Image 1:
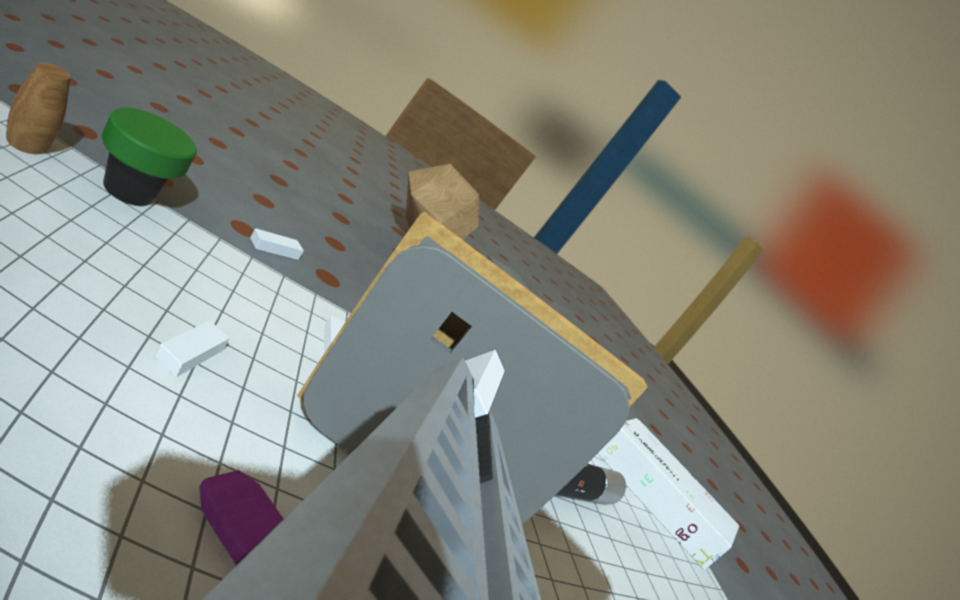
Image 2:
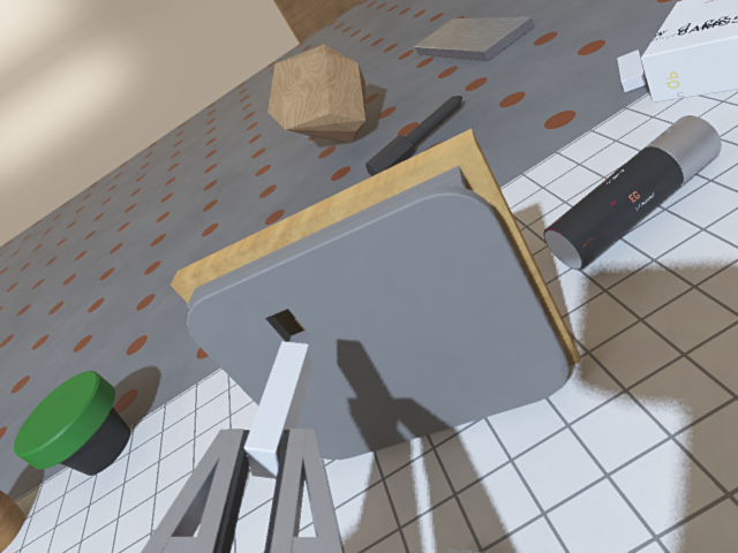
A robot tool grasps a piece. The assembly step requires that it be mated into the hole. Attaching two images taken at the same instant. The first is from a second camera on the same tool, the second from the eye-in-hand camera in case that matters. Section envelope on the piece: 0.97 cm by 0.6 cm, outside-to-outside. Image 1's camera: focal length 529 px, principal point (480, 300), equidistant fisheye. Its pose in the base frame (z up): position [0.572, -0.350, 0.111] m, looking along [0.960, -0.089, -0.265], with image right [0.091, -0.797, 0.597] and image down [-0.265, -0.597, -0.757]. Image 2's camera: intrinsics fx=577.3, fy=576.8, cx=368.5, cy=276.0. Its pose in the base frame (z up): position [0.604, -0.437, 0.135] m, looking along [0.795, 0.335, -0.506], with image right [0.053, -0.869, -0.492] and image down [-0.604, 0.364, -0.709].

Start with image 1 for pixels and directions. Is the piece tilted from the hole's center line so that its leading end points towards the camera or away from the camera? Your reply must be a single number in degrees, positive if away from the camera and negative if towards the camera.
2

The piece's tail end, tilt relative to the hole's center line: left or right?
left

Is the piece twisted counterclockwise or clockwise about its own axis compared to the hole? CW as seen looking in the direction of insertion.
clockwise

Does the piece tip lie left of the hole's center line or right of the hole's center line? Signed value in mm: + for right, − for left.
11.0

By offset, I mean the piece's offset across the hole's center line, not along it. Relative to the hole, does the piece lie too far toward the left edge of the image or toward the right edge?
It lies too far toward the right edge.
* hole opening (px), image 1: (450, 333)
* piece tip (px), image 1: (482, 366)
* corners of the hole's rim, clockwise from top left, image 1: (451, 311), (472, 326), (449, 354), (430, 339)
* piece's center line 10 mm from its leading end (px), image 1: (475, 379)
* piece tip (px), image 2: (297, 357)
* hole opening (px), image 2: (288, 327)
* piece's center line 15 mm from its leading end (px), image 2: (280, 411)
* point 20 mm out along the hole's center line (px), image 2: (274, 384)
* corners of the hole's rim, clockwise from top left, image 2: (264, 318), (288, 308), (311, 336), (288, 345)
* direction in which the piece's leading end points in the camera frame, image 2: [0.14, -0.64, 0.76]
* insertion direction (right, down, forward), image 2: [0.05, -0.60, 0.79]
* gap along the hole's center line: 19.8 mm
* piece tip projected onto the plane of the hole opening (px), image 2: (309, 301)
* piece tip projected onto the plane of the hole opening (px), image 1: (488, 340)
